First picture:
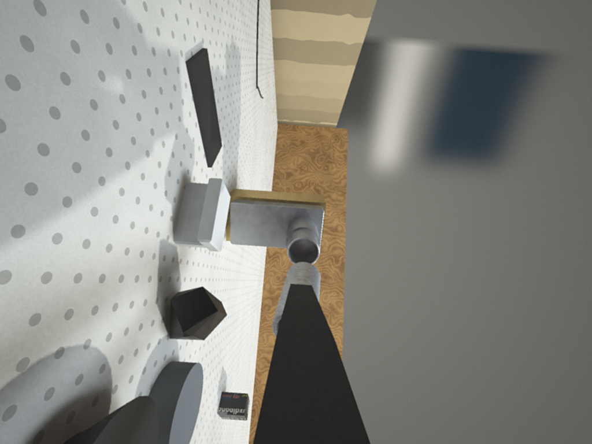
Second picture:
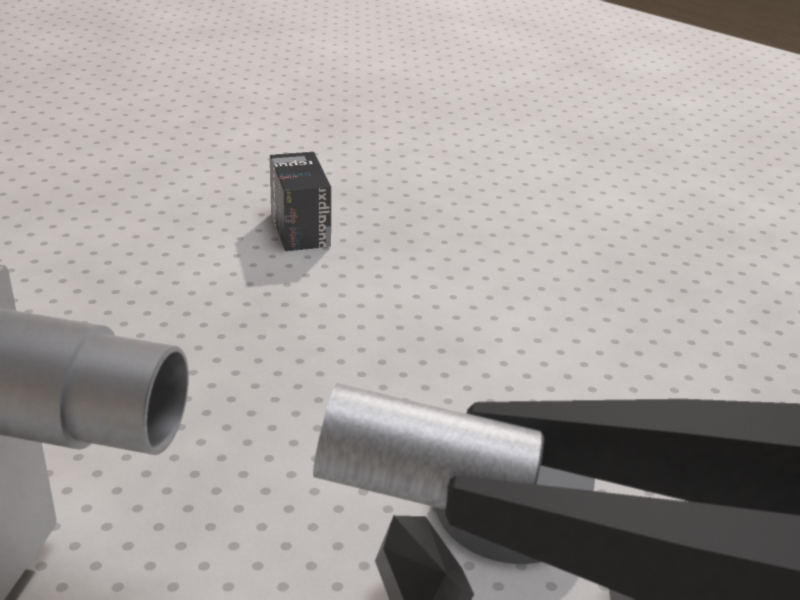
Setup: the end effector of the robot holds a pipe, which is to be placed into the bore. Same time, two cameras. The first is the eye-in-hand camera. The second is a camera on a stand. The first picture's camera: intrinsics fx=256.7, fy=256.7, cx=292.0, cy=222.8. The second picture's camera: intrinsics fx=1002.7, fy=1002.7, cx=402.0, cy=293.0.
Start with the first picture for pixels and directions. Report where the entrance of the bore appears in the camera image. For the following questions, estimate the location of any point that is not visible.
(303, 252)
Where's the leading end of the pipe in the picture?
(303, 276)
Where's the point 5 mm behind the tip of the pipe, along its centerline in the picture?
(302, 281)
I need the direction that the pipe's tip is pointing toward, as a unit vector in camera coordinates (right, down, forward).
[0.14, -0.33, 0.93]
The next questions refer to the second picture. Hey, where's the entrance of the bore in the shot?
(168, 400)
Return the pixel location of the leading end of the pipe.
(325, 430)
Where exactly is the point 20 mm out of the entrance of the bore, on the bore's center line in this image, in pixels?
(247, 414)
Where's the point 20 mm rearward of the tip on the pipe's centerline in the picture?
(408, 450)
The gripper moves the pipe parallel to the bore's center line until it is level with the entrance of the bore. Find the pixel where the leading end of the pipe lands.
(168, 402)
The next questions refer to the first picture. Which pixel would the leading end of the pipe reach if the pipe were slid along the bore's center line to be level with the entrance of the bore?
(302, 252)
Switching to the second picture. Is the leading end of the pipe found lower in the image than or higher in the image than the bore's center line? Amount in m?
lower, 0.0004 m
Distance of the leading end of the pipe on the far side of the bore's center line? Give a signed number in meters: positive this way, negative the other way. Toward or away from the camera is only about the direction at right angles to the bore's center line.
+0.0008
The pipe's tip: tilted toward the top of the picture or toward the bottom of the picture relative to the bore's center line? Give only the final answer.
up
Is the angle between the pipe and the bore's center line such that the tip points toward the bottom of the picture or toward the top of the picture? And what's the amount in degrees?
up, 4 deg
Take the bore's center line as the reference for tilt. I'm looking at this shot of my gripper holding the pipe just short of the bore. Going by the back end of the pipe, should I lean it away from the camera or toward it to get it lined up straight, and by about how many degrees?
Toward the camera, 6°
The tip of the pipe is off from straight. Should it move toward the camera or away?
away
